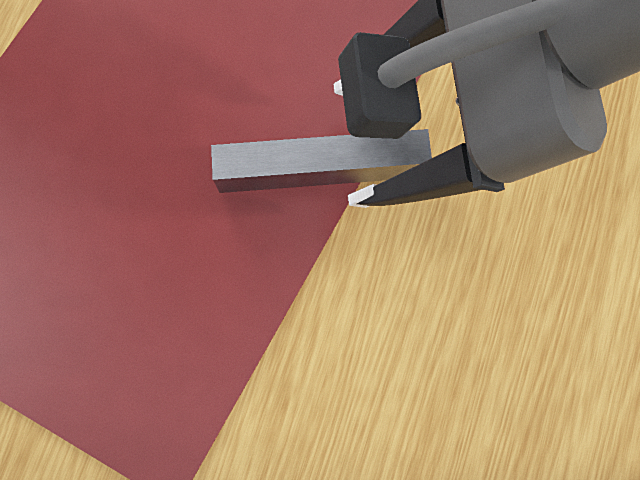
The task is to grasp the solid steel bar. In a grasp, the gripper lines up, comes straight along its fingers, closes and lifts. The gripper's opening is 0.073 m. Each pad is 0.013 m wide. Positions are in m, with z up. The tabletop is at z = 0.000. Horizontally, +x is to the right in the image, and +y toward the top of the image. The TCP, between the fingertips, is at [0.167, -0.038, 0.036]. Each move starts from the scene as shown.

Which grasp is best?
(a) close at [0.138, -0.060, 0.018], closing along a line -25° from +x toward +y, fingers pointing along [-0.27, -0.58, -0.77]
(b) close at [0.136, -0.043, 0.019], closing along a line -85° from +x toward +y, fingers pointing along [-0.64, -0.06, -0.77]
(b)

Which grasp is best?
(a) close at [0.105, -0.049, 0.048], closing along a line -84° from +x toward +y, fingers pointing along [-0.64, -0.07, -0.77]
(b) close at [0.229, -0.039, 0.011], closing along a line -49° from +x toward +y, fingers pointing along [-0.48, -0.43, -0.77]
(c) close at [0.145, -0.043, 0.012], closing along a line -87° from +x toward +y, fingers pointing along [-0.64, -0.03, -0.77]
(c)

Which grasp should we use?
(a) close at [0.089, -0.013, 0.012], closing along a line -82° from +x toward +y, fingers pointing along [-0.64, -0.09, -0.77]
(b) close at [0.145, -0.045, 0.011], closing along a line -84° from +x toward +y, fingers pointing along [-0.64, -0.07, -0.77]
(b)

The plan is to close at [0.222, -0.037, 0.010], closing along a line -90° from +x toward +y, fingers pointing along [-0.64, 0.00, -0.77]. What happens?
It swings in the fingers, since they grip too far from its center of mass.

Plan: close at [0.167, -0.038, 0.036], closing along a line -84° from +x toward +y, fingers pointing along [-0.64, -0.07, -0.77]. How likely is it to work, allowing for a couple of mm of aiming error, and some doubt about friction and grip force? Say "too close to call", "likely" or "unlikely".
unlikely
